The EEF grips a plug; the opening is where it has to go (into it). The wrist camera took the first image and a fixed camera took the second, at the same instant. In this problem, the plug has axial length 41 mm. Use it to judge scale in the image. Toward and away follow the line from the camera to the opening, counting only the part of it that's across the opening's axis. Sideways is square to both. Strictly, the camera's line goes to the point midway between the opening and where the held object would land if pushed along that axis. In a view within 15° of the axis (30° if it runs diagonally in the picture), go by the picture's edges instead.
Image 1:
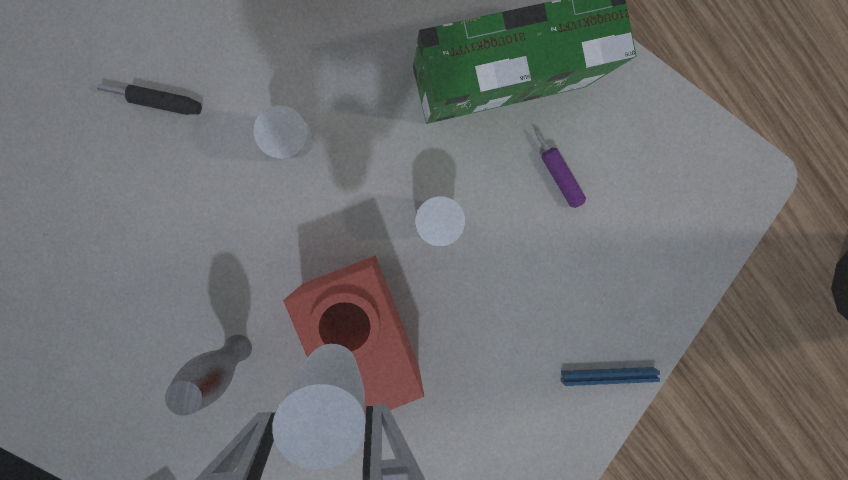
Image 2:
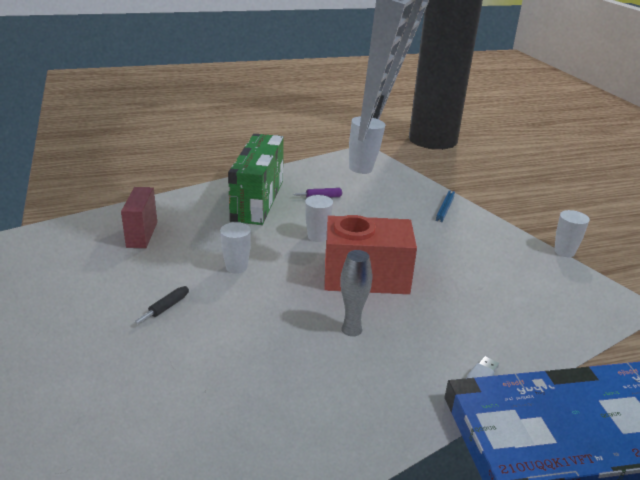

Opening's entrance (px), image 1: (344, 327)
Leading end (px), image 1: (331, 367)
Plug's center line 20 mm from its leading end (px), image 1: (326, 393)
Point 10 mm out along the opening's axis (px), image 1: (342, 333)
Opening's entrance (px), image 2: (354, 224)
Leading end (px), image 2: (360, 168)
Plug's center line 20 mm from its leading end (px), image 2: (364, 146)
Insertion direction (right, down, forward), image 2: [-0.04, 0.85, 0.52]
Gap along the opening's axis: 54 mm
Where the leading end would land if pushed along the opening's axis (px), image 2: (355, 224)
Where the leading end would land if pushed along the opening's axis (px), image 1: (345, 328)
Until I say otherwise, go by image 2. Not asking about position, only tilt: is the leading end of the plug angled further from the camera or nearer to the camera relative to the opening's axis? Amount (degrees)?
1° nearer
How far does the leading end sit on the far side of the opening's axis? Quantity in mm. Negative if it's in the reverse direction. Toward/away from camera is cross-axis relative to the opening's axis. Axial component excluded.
0
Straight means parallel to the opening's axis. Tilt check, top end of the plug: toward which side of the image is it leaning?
Right
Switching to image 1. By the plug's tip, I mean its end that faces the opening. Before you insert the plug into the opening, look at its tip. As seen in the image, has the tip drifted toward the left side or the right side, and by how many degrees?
The left side, 4 degrees
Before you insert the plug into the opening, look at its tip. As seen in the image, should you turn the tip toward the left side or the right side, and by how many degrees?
The right side, 4 degrees
